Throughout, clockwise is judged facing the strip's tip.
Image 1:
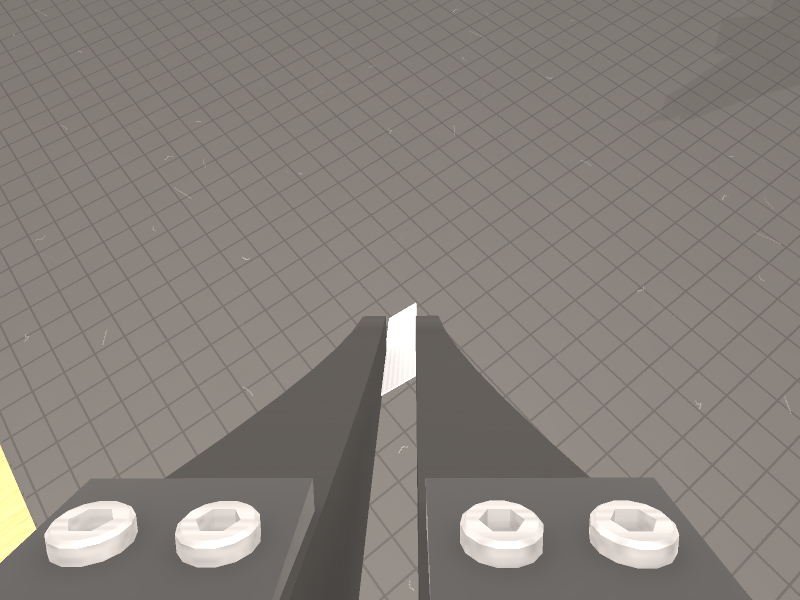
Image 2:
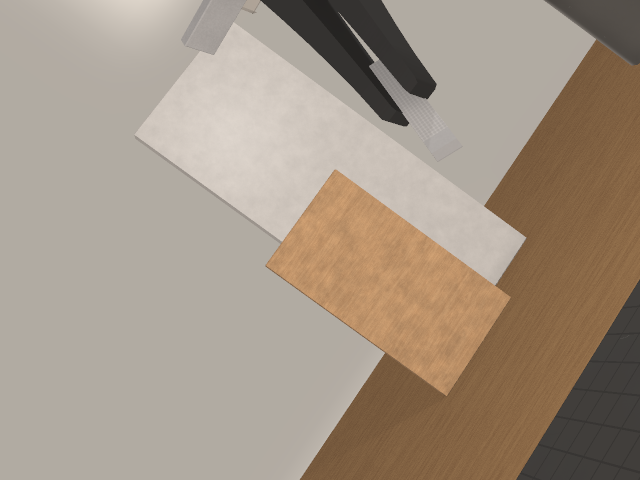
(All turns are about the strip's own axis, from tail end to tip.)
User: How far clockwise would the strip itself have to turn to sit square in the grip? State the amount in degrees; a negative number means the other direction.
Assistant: -31

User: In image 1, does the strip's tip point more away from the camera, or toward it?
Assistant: Away

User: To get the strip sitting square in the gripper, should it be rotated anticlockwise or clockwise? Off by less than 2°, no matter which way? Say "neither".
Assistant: Anticlockwise
